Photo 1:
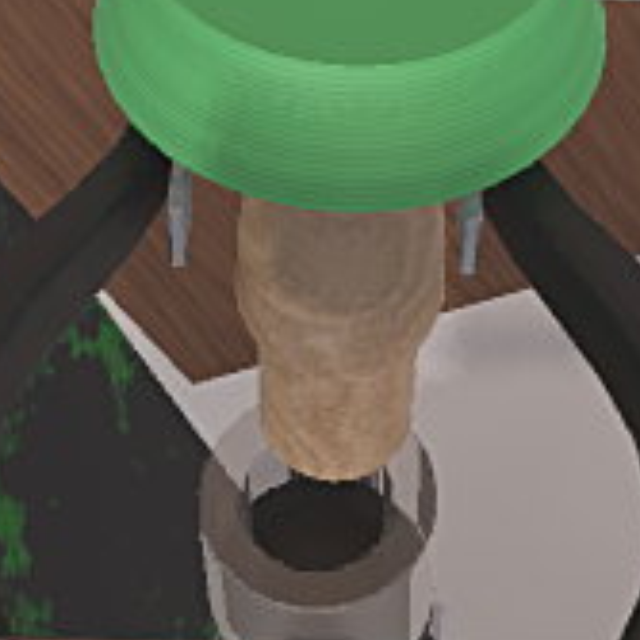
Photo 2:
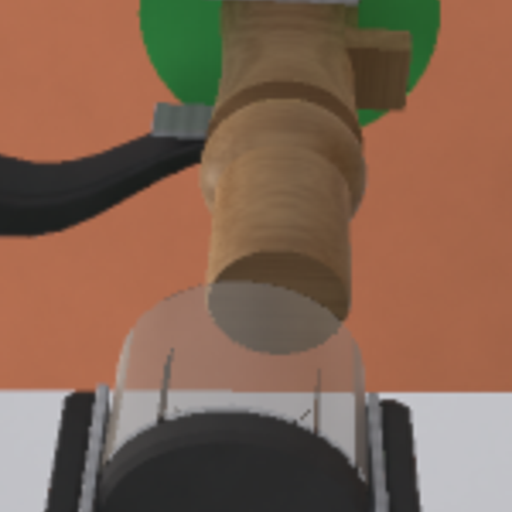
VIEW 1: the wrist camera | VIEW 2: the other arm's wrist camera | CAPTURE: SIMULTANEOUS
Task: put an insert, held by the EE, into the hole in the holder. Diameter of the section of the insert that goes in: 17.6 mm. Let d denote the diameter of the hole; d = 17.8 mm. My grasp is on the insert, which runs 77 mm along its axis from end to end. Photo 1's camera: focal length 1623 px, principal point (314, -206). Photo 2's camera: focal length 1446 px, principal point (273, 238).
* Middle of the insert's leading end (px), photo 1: (335, 413)
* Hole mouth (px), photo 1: (317, 492)
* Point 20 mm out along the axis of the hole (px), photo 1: (313, 394)
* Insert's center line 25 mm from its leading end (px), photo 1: (339, 279)
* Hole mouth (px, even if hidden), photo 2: (241, 374)
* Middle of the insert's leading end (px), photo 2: (278, 304)
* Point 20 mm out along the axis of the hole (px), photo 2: (249, 266)
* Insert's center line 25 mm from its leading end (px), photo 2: (283, 178)
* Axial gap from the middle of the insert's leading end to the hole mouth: 10.3 mm
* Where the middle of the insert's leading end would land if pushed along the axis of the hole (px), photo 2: (275, 362)
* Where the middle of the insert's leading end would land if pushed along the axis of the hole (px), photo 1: (336, 462)

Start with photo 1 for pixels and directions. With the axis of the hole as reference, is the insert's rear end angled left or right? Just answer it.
Right

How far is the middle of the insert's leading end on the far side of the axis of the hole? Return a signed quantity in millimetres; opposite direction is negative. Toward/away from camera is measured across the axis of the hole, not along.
+3.7

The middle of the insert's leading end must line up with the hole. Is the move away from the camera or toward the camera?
Toward

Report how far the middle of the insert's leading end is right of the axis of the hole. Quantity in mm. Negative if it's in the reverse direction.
+2.4

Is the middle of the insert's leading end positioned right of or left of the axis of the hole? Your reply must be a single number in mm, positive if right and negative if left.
+2.4
